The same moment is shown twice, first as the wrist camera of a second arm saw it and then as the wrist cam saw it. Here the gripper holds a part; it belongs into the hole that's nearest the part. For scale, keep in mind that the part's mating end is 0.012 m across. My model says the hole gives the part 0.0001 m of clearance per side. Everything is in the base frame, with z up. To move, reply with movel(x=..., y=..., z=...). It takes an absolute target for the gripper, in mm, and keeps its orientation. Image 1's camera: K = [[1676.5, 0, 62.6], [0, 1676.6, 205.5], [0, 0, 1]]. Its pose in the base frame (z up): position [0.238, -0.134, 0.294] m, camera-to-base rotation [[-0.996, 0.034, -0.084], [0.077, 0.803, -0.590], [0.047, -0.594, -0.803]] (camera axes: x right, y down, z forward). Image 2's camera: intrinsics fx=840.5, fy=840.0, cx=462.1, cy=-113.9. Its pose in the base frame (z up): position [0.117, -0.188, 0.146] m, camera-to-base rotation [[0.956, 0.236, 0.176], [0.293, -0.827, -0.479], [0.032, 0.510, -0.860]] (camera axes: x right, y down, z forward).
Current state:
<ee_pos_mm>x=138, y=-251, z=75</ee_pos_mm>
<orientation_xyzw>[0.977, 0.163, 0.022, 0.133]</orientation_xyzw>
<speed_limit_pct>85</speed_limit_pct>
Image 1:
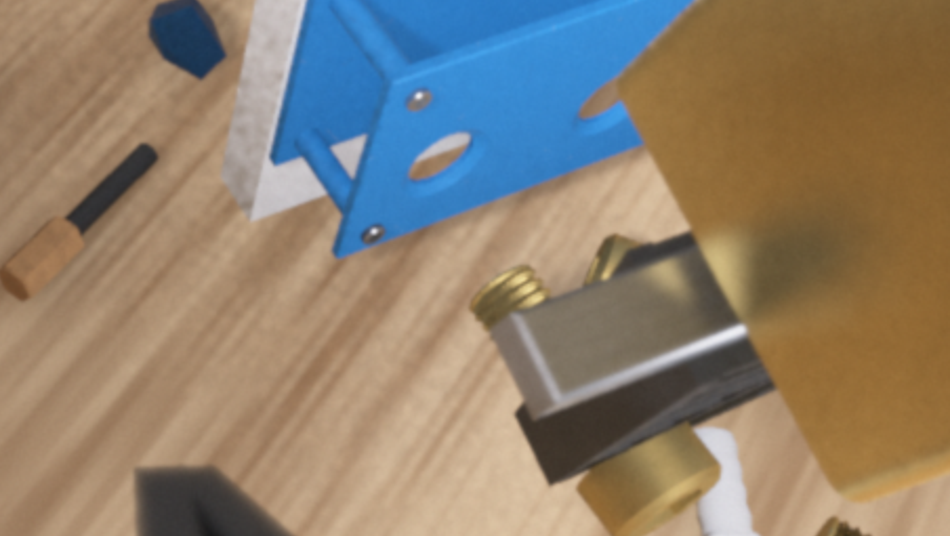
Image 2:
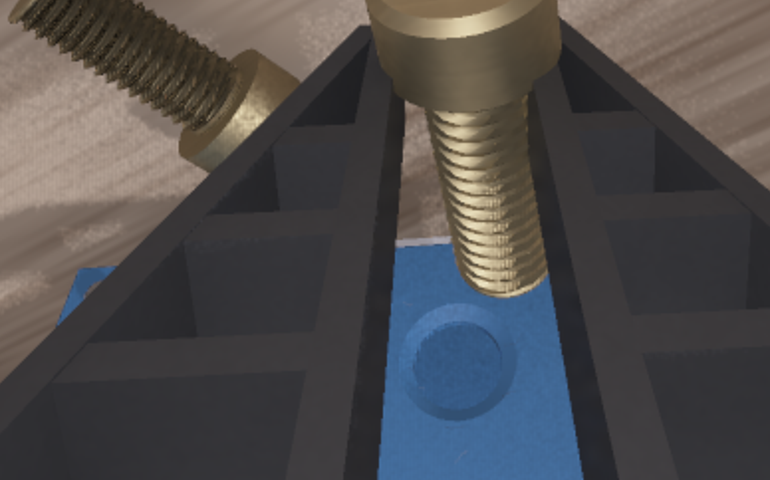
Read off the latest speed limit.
85%

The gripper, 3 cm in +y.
movel(x=138, y=-221, z=75)
